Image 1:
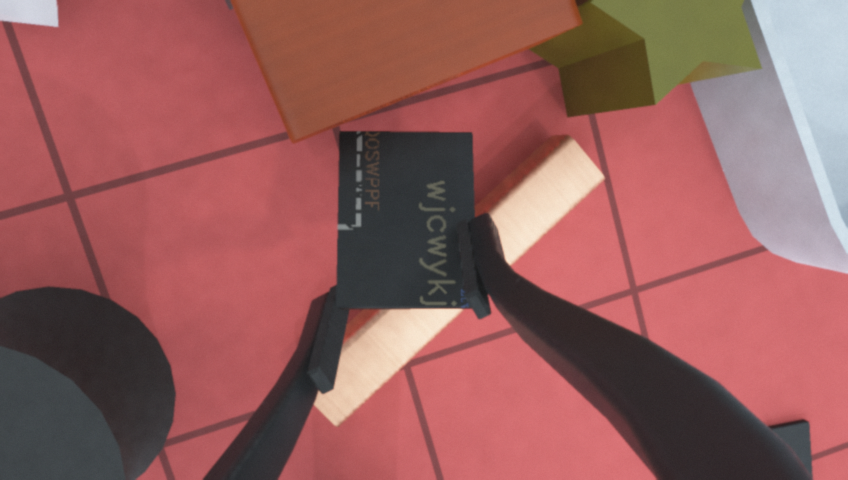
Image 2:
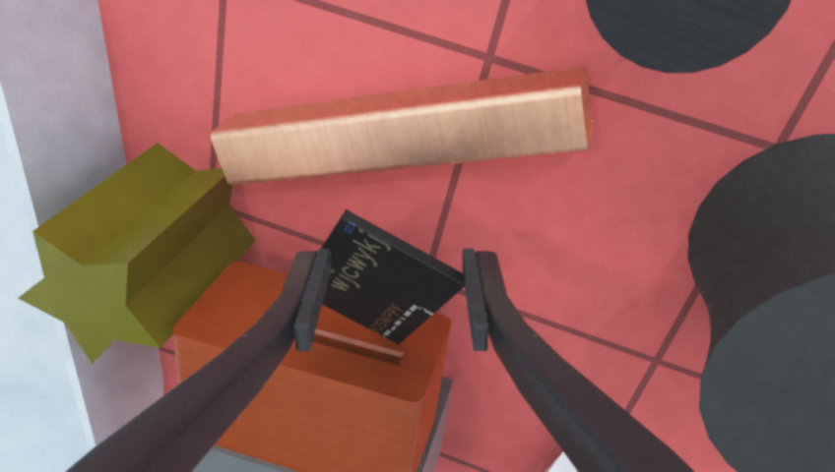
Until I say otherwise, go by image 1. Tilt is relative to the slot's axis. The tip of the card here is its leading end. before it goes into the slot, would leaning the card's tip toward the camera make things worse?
no

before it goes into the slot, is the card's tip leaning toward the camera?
no

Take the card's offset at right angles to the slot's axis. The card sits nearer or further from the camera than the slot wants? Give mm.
Further, 2.3 mm.

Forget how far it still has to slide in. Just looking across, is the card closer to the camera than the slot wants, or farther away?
farther away

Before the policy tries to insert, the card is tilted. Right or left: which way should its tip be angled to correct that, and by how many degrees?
Left, 20 degrees

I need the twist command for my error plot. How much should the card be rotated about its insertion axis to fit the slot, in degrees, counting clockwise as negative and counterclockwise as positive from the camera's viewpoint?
-2°

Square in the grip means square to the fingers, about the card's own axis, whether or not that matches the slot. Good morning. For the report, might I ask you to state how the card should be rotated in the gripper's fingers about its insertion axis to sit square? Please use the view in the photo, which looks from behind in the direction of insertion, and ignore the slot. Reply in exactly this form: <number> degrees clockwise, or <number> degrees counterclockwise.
21 degrees counterclockwise

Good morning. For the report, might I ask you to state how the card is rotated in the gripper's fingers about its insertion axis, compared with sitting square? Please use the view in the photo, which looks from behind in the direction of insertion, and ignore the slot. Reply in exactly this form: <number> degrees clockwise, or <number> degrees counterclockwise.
21 degrees clockwise

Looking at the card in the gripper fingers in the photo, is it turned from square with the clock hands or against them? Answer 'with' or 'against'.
with
